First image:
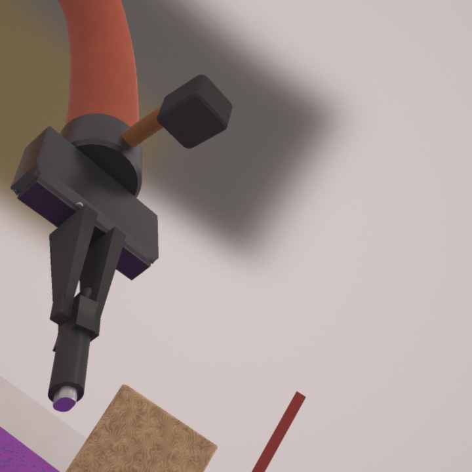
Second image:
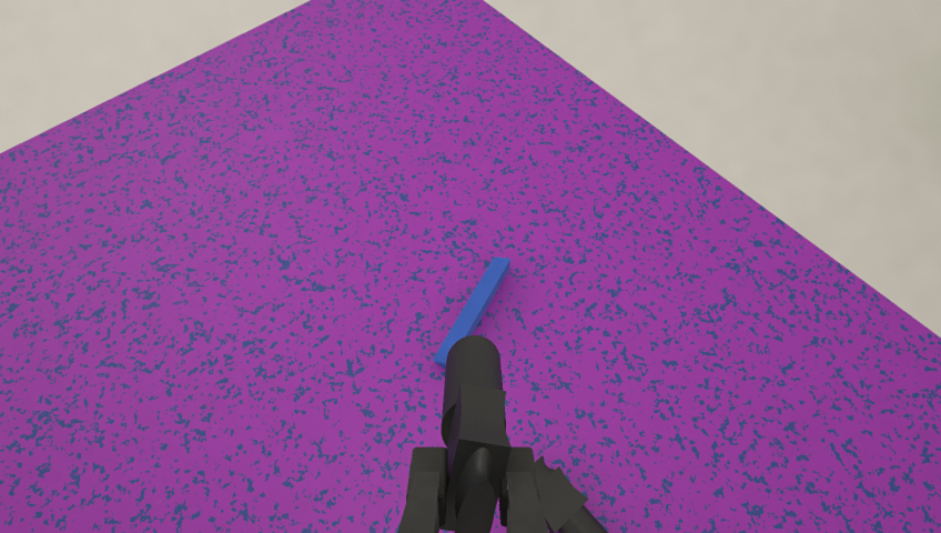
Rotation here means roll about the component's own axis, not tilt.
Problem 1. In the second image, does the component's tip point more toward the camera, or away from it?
away
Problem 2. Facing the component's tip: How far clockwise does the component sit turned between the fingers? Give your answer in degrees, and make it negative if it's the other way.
-11
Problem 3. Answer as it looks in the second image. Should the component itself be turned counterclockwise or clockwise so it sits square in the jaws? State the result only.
counterclockwise
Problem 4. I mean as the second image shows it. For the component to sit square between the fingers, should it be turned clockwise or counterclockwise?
counterclockwise
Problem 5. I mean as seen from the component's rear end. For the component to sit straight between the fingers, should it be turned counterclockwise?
yes
